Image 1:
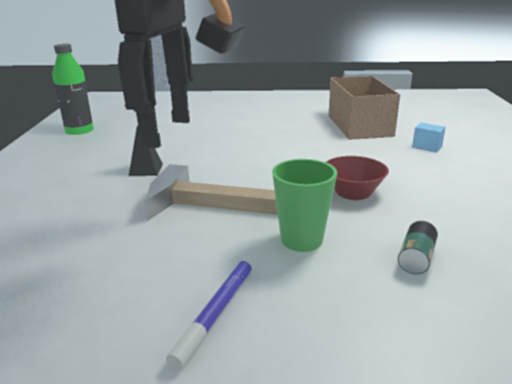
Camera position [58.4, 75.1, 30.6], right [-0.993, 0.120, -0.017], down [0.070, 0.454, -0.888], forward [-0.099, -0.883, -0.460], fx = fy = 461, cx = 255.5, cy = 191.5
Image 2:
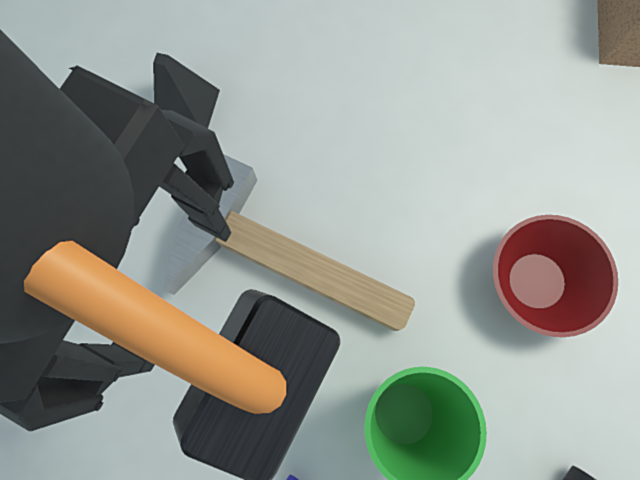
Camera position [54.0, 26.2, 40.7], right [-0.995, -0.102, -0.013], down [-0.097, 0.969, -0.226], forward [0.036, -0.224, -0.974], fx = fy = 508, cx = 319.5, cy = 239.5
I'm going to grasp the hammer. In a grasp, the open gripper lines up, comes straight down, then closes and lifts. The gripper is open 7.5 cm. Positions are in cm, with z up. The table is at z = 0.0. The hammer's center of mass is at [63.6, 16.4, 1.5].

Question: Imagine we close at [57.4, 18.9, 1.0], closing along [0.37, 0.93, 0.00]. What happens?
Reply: It swings in the fingers, since they grip too far from its center of mass.
